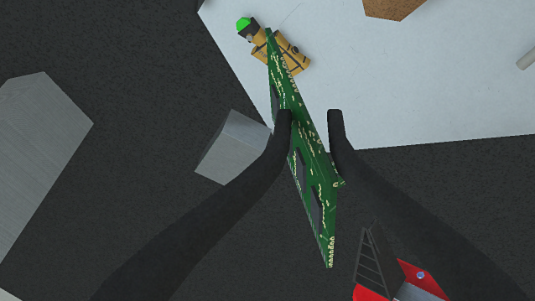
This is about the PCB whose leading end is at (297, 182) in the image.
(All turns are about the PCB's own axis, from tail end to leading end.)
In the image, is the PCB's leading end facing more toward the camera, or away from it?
away
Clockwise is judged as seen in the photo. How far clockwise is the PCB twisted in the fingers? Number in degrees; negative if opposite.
-17
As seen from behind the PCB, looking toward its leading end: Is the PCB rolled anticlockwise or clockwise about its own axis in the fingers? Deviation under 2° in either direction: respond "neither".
anticlockwise
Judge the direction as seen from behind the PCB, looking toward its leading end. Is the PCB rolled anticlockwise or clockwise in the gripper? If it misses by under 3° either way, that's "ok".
anticlockwise
